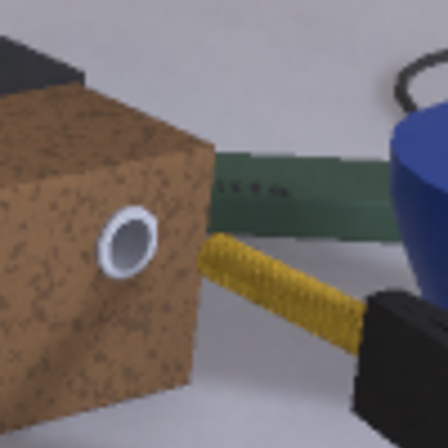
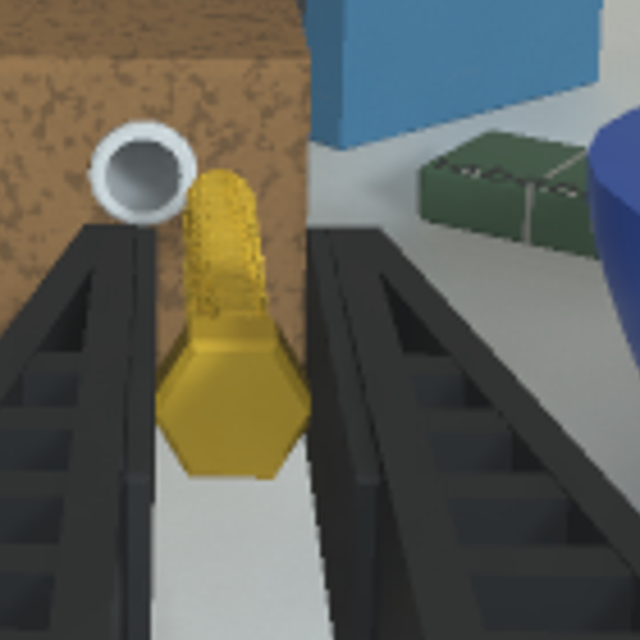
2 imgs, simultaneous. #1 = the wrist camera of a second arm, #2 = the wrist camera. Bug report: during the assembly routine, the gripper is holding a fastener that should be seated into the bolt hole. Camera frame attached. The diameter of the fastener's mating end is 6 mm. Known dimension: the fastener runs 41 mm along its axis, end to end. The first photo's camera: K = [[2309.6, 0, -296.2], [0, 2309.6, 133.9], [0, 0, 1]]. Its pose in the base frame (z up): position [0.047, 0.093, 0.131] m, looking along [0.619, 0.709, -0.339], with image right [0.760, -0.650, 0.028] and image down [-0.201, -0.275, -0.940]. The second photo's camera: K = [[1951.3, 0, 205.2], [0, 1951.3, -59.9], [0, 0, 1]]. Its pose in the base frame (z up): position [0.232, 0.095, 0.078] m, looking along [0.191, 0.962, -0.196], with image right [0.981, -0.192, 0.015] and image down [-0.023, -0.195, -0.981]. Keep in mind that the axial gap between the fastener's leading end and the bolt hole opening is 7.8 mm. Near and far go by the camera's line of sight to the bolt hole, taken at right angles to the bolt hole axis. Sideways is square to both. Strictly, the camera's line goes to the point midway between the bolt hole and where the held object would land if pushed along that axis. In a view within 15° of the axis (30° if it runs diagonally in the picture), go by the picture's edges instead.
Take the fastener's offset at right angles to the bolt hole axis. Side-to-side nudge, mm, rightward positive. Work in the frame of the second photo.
-6 mm

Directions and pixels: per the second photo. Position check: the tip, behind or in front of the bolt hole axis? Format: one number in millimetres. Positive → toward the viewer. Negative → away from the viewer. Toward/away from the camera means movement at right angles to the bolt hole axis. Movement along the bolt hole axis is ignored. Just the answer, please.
0

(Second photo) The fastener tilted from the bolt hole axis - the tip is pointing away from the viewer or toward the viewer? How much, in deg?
0°
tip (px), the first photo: (213, 255)
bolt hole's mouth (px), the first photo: (130, 244)
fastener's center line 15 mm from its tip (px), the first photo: (302, 300)
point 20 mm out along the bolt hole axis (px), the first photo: (243, 304)
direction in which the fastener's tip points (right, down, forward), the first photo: [-0.50, -0.31, 0.81]
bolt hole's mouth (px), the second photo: (143, 175)
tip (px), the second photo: (219, 202)
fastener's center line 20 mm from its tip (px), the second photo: (224, 292)
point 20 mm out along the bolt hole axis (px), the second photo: (138, 257)
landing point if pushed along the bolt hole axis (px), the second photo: (217, 172)
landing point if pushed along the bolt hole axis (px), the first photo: (170, 233)

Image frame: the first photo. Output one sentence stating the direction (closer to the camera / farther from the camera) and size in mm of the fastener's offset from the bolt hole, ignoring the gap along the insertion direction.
The fastener is 5 mm farther from the camera.

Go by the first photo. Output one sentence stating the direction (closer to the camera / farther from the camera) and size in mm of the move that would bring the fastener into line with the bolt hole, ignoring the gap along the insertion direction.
Move it 5 mm closer to the camera.
